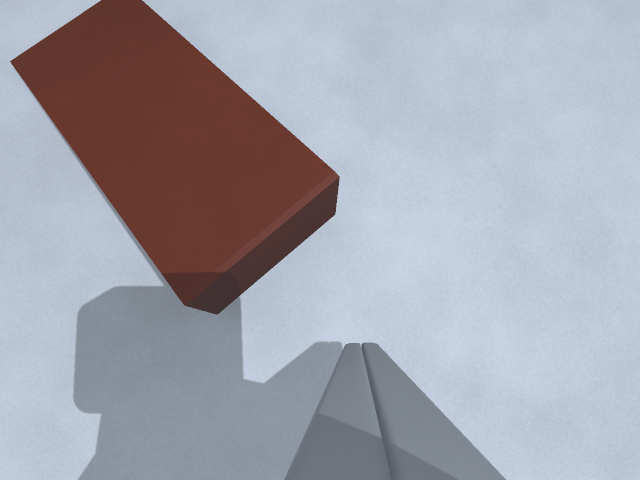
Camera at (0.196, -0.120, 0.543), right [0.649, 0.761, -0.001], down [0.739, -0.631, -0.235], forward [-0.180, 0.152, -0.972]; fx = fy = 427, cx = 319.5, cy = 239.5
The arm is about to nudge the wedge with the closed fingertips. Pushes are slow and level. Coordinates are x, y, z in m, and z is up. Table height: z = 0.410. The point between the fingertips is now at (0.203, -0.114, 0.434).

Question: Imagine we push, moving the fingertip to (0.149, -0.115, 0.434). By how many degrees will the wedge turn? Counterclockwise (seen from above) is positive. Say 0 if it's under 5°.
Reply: 0

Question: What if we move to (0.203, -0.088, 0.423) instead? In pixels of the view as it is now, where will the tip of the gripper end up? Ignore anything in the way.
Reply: (425, 287)
